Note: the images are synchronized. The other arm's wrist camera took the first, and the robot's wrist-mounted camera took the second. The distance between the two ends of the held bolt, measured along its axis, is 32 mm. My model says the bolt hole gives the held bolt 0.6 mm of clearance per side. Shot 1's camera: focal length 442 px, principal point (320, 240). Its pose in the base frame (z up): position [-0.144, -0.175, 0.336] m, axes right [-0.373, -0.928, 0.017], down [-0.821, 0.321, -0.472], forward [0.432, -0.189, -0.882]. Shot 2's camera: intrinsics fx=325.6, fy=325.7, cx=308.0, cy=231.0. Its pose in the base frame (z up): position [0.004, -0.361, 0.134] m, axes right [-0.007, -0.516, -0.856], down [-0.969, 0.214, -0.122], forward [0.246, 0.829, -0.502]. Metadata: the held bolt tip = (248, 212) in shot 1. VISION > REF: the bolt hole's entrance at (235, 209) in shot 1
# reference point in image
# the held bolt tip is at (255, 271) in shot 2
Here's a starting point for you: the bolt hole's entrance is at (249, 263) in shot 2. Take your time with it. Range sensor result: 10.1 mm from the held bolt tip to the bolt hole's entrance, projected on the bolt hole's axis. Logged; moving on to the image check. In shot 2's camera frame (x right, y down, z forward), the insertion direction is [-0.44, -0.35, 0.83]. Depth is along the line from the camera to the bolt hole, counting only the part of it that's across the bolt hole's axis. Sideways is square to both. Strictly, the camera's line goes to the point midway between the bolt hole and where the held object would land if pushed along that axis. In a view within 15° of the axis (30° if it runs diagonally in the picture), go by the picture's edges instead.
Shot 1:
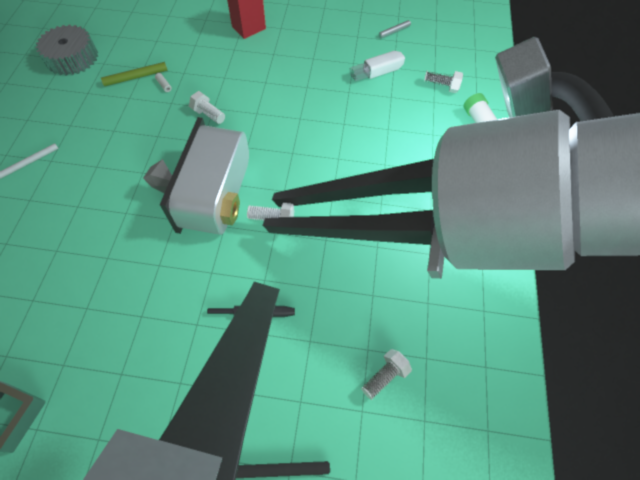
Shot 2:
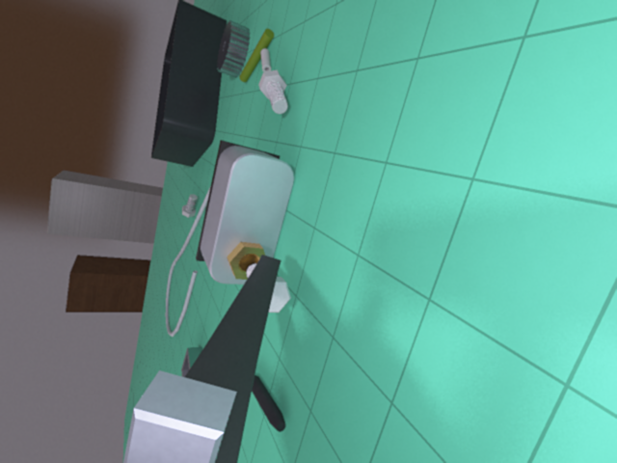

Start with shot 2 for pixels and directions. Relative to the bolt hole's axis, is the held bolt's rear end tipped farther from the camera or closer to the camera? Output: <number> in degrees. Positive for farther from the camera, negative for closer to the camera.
-4
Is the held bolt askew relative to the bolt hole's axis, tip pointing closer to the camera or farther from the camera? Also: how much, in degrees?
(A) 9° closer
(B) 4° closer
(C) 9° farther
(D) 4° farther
D
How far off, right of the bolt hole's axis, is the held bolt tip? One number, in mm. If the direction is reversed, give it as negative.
-0.1
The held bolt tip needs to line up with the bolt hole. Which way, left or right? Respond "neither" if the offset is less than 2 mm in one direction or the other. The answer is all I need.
neither
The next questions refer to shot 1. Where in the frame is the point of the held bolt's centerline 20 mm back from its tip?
(276, 214)
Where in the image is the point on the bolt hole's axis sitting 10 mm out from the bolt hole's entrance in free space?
(248, 211)
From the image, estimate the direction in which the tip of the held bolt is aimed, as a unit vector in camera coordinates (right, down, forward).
[-0.99, -0.10, 0.07]
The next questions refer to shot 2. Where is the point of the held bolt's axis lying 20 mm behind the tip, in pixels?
(266, 287)
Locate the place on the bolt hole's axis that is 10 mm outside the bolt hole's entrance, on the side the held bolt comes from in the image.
(255, 271)
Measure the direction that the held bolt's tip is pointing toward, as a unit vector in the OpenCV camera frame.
[-0.43, -0.28, 0.86]
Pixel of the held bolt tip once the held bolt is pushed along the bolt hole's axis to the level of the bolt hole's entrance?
(249, 264)
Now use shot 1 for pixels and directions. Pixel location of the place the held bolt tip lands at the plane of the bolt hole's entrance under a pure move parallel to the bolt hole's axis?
(235, 209)
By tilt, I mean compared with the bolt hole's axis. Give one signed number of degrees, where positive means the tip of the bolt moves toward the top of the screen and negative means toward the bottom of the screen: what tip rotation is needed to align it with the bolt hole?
4
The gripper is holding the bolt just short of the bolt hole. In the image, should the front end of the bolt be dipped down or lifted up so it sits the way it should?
up
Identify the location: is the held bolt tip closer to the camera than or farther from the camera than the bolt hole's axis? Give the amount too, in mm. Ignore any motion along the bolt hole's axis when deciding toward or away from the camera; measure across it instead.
0.0 mm
